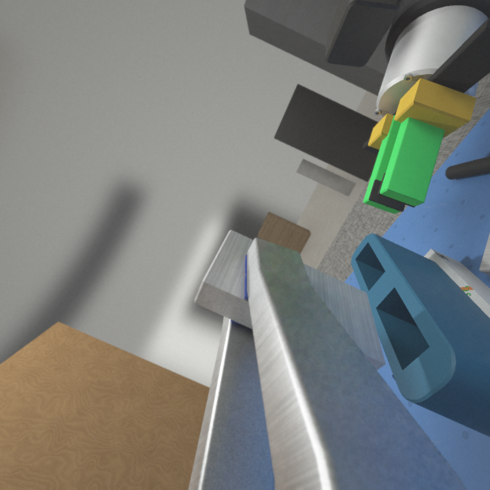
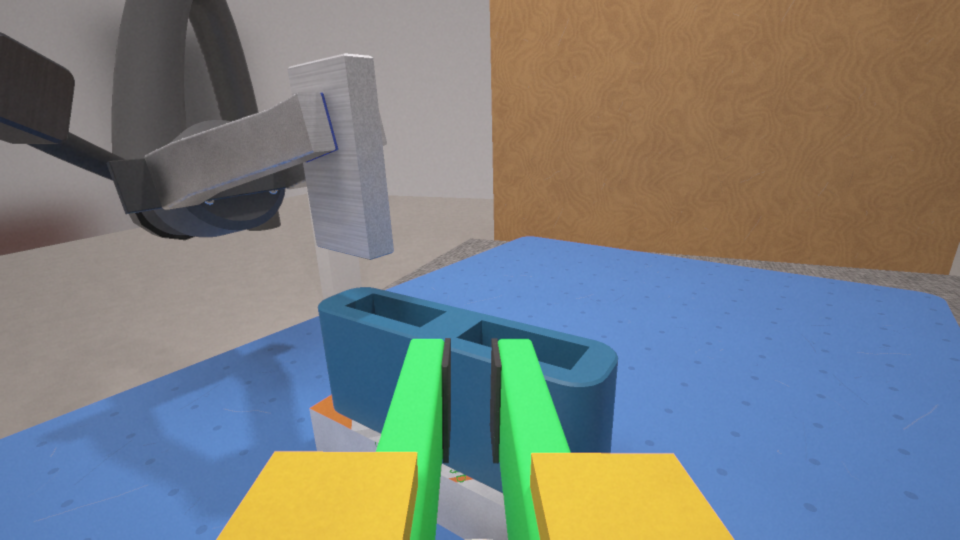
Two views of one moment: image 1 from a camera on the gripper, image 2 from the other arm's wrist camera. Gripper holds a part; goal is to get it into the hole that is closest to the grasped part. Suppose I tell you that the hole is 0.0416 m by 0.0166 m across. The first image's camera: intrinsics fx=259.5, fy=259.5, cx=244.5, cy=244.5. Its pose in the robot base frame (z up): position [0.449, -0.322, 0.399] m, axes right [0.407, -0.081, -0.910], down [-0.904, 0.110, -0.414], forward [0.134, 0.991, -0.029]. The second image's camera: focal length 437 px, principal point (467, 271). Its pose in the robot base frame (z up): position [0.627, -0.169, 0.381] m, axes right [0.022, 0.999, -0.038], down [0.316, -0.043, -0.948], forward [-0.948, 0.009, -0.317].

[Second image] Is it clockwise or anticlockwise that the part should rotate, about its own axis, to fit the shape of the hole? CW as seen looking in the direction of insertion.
anticlockwise
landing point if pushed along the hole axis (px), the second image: (360, 300)
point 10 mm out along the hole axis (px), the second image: (391, 285)
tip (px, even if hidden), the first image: (367, 332)
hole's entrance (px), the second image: (394, 308)
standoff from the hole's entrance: 22.7 mm
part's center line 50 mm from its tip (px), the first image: (259, 282)
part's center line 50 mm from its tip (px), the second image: (336, 122)
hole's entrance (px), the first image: (398, 324)
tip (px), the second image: (354, 250)
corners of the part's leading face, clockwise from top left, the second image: (319, 247), (340, 241), (391, 253), (370, 260)
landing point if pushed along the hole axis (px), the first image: (415, 353)
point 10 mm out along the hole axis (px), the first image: (379, 315)

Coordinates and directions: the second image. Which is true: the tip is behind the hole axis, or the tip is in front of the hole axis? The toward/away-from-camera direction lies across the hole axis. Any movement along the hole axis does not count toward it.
behind

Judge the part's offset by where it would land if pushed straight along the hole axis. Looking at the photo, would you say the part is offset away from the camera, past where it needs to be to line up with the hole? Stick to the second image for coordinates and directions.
Yes

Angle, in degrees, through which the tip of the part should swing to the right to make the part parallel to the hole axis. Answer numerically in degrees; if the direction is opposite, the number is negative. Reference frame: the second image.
-0.7

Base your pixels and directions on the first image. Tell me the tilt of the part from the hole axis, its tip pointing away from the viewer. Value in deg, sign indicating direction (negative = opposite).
0.6
